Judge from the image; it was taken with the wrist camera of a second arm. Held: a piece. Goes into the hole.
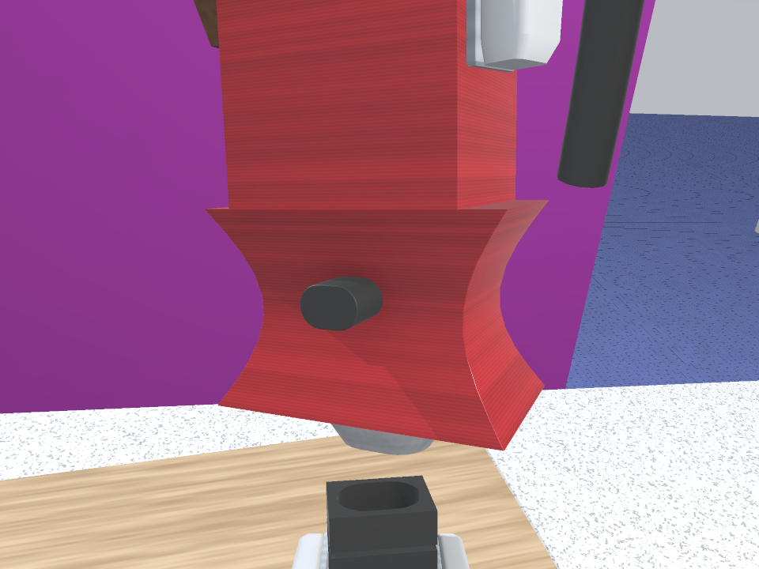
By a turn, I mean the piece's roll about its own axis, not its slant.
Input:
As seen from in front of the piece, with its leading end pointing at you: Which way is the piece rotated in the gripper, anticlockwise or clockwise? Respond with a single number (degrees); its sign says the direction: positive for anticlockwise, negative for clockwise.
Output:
-23
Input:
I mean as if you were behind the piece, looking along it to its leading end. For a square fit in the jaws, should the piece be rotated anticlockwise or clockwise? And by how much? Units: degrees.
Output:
clockwise, 23°
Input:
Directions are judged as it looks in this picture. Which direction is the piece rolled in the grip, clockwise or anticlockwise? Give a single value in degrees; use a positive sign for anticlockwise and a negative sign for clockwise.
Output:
23
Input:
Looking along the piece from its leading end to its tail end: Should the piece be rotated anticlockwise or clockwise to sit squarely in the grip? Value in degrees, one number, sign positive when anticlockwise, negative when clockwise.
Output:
23
